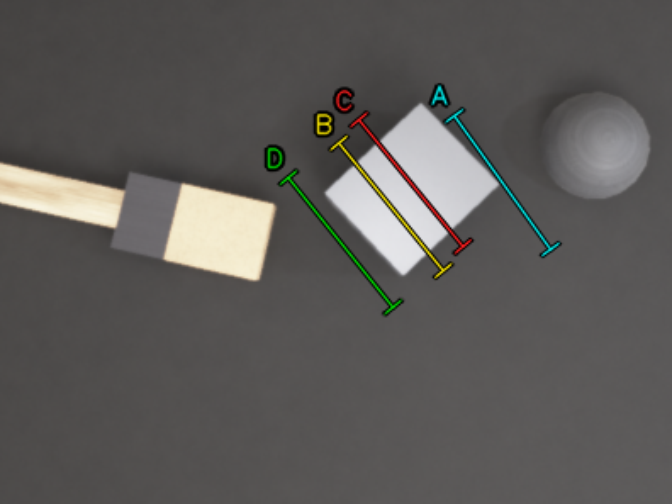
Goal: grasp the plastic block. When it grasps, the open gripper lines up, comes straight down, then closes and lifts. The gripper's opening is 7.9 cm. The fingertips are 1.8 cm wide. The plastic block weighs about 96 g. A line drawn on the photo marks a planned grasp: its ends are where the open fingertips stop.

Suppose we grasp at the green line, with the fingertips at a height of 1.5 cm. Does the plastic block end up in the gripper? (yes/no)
no
